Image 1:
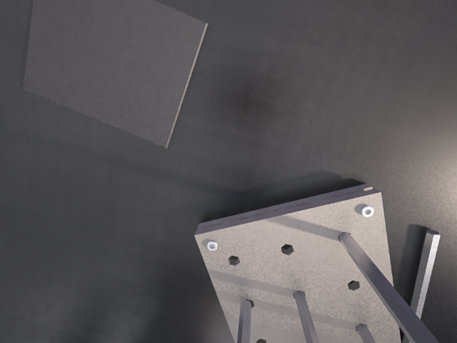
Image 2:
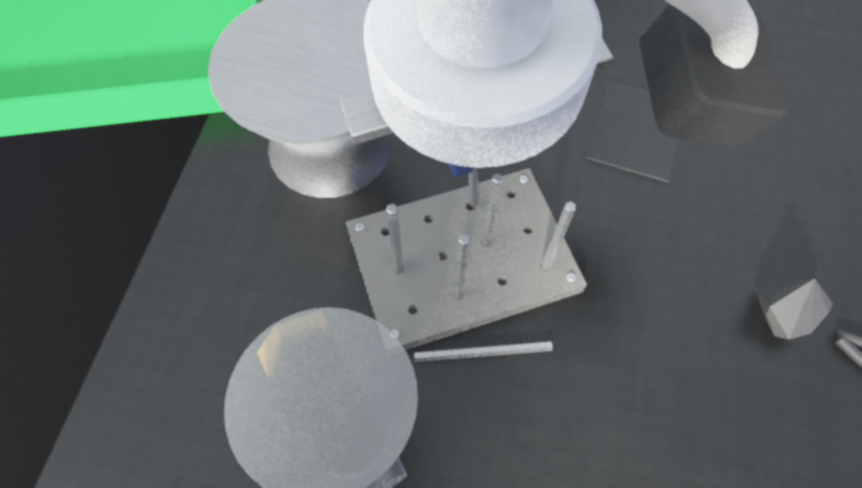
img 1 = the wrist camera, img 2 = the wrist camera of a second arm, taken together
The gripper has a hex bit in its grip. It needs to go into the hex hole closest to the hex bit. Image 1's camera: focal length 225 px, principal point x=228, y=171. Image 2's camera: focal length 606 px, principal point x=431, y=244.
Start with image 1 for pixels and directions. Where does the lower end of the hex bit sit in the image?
x=246, y=303
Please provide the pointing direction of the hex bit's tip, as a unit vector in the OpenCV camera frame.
[0.13, -0.35, 0.93]
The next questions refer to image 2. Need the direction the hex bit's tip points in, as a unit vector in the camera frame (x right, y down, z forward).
[0.08, 0.50, 0.86]
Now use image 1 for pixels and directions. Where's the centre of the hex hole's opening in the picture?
x=248, y=304
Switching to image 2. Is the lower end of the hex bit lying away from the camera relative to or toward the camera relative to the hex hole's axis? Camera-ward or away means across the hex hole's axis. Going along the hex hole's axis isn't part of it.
away
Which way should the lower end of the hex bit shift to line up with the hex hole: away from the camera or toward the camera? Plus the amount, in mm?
toward, 1.3 mm
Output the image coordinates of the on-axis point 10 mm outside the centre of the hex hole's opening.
x=471, y=195
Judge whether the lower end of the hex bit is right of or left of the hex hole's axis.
right
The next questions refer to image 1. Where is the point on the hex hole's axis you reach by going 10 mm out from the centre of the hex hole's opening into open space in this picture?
x=248, y=327
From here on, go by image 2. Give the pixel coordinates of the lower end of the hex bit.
x=474, y=203
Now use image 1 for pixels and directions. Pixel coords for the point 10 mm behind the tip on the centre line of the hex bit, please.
x=244, y=327
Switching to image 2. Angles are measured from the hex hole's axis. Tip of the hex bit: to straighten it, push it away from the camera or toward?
Away
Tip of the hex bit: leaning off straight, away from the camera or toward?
Toward
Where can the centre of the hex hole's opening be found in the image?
x=470, y=206
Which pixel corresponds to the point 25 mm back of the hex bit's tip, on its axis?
x=473, y=172
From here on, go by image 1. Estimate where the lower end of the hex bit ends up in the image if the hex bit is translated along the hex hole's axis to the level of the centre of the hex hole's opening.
x=246, y=300
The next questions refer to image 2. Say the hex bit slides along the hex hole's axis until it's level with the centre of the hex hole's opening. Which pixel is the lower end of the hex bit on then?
x=473, y=204
